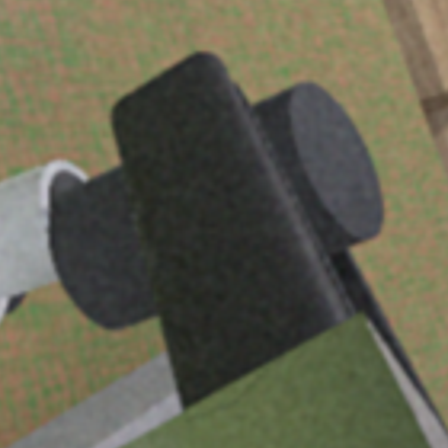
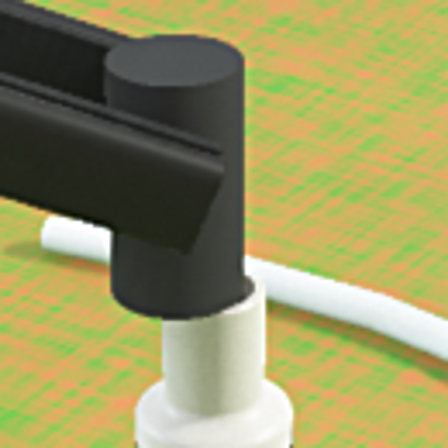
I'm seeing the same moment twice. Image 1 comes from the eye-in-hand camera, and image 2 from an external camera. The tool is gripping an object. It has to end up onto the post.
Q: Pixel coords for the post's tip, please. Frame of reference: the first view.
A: (76, 214)
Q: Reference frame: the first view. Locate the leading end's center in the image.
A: (94, 258)
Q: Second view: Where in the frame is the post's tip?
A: (213, 287)
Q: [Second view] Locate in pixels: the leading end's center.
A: (178, 291)
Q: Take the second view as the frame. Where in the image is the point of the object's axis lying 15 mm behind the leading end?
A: (176, 171)
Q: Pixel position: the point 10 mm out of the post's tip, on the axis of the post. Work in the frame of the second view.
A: (212, 211)
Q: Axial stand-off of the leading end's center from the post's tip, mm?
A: 1.5 mm
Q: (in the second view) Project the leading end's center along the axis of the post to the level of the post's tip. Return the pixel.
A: (178, 302)
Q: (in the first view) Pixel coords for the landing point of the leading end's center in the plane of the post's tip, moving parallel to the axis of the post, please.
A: (83, 262)
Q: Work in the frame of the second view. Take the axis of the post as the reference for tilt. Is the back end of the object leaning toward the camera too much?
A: No
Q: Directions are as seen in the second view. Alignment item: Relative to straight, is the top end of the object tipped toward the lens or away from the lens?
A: The top end is tipped 4° away from the lens.
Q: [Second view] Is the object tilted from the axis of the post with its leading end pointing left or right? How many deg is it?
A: 0 degrees
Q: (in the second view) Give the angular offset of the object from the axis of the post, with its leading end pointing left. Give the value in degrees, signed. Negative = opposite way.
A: 0
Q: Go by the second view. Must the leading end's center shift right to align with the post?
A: yes
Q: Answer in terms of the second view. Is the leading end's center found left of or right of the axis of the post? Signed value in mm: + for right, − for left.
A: -4.0
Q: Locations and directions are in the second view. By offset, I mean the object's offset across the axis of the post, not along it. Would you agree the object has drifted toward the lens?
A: Yes
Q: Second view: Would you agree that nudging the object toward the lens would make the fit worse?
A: Yes
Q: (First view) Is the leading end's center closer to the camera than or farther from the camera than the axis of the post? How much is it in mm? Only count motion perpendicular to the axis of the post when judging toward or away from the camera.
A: 1.9 mm closer
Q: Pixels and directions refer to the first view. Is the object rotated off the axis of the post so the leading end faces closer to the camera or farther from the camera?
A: farther
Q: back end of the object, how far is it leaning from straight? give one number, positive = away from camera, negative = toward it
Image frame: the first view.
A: -2°
